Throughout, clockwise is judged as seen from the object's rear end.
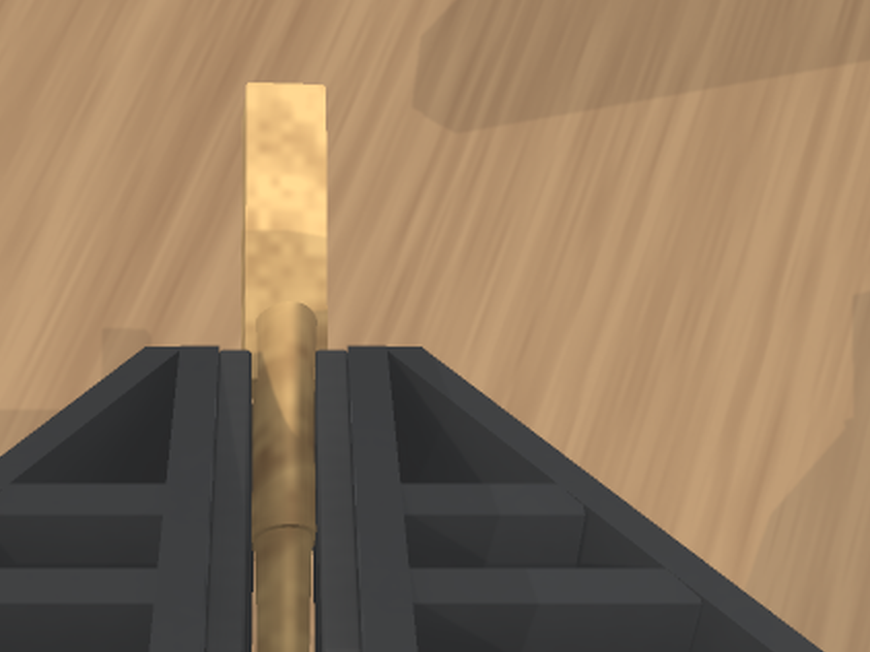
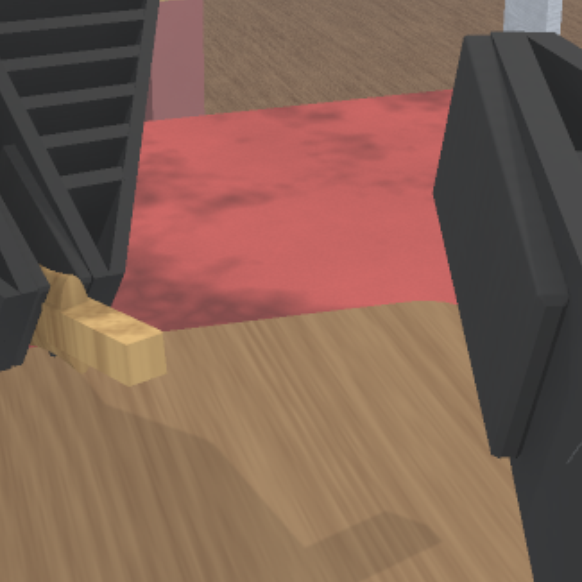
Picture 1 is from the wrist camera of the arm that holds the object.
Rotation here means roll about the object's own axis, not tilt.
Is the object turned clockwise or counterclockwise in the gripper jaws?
clockwise
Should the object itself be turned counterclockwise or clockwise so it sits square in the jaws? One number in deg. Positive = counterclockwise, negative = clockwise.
4
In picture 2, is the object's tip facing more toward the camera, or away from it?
toward
